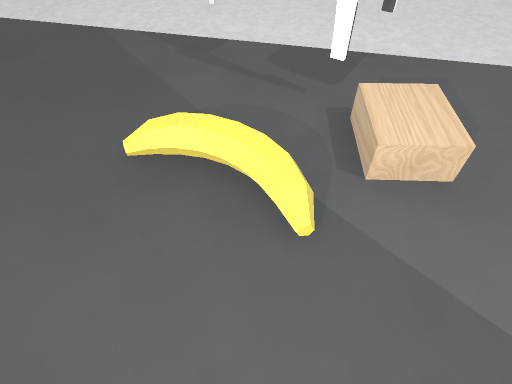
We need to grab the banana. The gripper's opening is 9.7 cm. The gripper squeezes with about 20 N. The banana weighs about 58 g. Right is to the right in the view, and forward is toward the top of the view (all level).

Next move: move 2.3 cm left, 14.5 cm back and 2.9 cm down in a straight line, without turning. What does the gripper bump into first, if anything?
The wooden block
